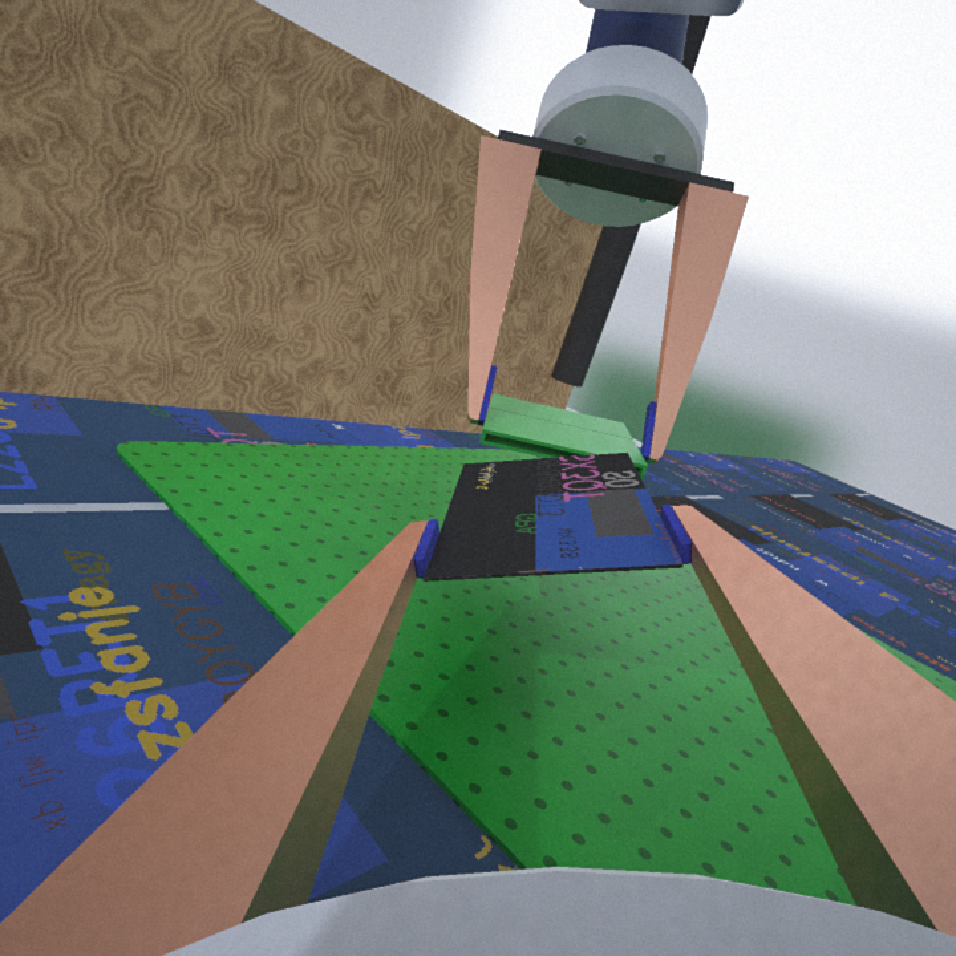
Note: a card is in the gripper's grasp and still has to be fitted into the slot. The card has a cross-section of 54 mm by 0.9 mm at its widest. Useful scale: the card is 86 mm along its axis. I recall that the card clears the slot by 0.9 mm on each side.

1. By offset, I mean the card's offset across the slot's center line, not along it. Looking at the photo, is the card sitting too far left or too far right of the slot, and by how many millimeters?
Too far left, 6 mm
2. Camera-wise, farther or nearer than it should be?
Nearer
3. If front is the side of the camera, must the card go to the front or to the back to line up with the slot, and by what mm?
To the back, 2 mm.
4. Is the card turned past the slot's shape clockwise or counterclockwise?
counterclockwise
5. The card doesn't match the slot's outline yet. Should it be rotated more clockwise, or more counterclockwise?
It should be rotated more clockwise.
